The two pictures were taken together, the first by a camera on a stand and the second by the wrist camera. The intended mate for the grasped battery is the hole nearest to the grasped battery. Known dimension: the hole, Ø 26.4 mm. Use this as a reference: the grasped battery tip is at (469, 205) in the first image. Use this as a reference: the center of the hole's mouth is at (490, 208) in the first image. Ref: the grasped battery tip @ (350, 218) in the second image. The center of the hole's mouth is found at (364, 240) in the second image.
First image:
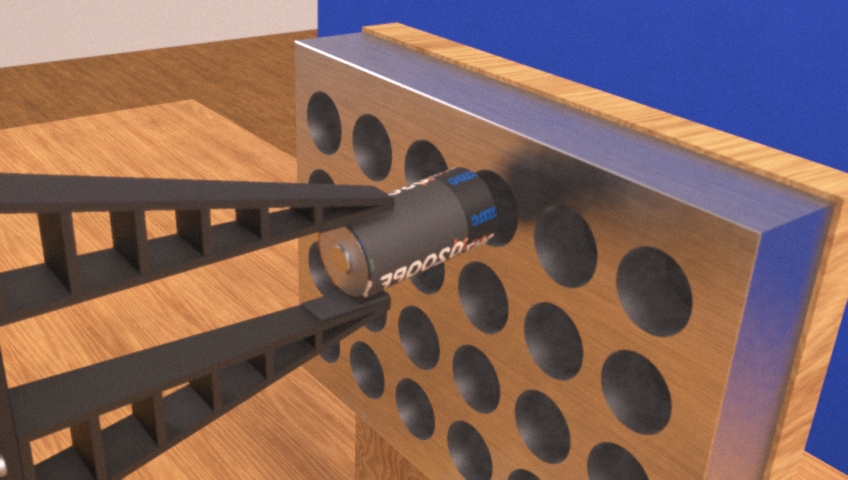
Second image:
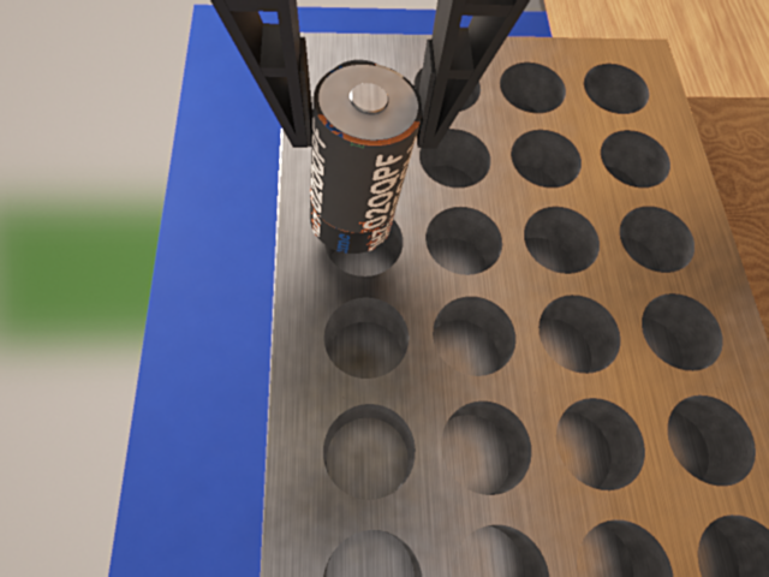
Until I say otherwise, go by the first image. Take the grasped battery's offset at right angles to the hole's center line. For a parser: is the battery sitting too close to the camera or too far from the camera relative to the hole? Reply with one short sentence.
It is too close to the camera.
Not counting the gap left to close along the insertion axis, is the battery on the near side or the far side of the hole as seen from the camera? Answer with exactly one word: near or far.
near
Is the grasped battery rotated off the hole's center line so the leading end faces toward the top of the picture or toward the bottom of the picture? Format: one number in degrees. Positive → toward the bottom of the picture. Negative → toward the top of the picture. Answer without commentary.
-6
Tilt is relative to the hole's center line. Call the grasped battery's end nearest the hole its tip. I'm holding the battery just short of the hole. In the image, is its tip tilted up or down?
Up
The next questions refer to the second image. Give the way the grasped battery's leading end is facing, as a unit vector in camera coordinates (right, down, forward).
[-0.14, 0.44, 0.89]
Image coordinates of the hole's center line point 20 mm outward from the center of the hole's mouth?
(365, 208)
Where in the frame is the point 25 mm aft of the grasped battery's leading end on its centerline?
(358, 168)
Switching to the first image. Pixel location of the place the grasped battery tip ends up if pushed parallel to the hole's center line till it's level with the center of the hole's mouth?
(494, 198)
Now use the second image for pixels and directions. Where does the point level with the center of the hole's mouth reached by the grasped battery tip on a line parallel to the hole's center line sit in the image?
(350, 235)
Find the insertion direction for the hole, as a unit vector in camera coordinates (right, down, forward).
[-0.05, 0.40, 0.92]
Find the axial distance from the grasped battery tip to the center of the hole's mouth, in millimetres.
11 mm
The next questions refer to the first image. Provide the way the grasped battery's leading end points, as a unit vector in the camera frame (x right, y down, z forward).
[0.76, -0.33, 0.56]
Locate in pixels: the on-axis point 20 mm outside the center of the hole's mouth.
(443, 222)
